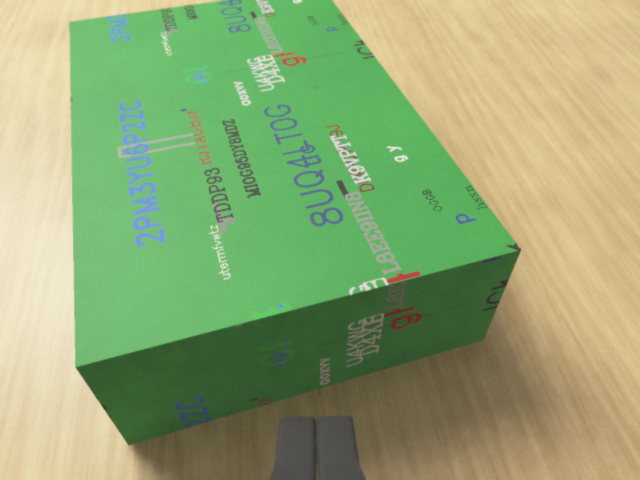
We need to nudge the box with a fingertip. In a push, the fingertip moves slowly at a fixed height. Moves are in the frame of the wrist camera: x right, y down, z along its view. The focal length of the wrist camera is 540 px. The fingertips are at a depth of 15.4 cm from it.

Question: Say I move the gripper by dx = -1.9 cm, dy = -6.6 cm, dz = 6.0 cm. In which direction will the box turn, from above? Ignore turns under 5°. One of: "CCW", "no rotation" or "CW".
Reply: no rotation
